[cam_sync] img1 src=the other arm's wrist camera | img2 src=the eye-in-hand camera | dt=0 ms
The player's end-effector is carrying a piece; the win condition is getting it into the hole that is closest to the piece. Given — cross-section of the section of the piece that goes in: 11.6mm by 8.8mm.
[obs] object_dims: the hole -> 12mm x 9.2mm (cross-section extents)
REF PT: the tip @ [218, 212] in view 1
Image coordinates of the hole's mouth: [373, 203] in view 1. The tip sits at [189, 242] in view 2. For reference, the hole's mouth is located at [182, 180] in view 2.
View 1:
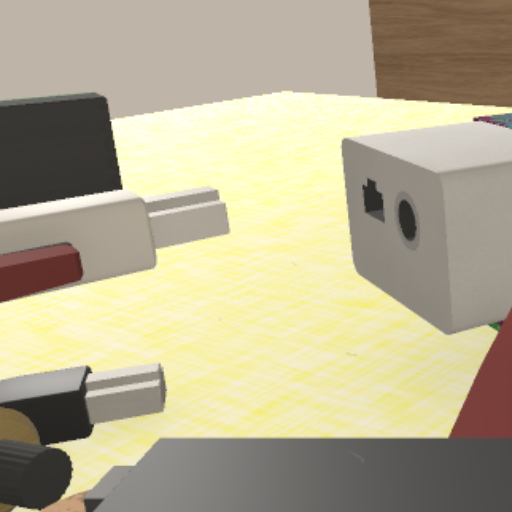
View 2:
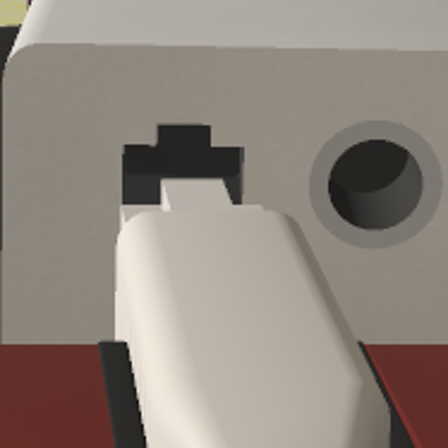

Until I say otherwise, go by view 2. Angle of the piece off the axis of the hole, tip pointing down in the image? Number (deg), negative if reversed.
-1
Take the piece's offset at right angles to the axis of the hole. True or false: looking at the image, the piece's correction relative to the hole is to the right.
False
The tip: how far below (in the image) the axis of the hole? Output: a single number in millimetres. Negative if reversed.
-3.9
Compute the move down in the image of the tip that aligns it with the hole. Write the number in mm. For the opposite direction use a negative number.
3.9
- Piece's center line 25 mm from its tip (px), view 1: [87, 238]
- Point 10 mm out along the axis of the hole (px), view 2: [181, 207]
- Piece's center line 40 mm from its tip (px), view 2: [247, 425]
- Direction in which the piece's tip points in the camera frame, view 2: [0.00, -0.30, 0.95]
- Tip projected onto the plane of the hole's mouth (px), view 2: [190, 142]
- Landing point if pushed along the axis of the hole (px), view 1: [373, 187]
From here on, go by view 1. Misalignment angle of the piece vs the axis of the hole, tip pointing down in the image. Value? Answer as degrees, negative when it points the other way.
-2
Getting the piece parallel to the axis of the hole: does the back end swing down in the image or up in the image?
Up
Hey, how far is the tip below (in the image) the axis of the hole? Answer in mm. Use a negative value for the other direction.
-3.6
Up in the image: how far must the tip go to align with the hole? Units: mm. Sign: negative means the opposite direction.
-3.6
